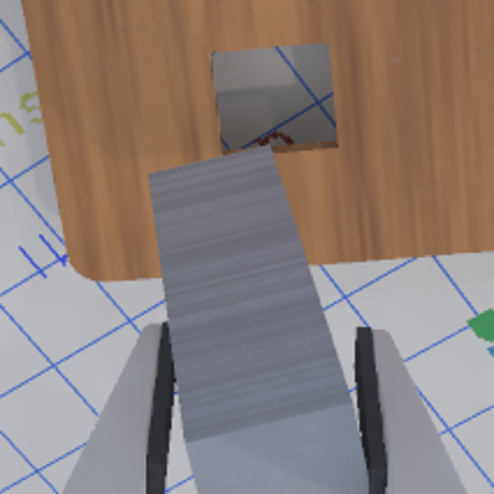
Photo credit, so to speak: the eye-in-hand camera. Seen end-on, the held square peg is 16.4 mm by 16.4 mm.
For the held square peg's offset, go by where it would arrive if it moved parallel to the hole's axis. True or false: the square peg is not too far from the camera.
False
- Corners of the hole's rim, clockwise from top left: [209, 53], [328, 42], [338, 147], [222, 157]
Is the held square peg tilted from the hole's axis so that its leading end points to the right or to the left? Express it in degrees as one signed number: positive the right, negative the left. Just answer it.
-8
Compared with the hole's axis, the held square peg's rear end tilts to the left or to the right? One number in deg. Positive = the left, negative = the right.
-8
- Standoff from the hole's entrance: 18.7 mm
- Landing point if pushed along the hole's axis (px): [225, 145]
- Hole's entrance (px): [274, 101]
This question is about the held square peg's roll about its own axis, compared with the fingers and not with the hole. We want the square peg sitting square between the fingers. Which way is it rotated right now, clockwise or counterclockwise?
Right now it's rotated counterclockwise, by 12°.
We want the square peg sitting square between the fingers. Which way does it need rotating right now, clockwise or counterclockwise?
It needs rotating clockwise, by 12°.
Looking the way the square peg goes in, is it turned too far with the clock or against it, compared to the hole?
Against it
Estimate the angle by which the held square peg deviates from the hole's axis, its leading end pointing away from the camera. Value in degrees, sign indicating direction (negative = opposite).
2
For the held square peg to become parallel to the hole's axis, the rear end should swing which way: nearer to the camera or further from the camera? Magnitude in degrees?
Further, 2°
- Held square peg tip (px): [221, 212]
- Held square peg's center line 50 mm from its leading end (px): [277, 458]
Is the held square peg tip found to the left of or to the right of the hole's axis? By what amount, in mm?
Left, 6.9 mm
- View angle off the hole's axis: 27°
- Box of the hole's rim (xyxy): [209, 42, 338, 157]
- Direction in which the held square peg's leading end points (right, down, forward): [-0.11, -0.34, 0.93]
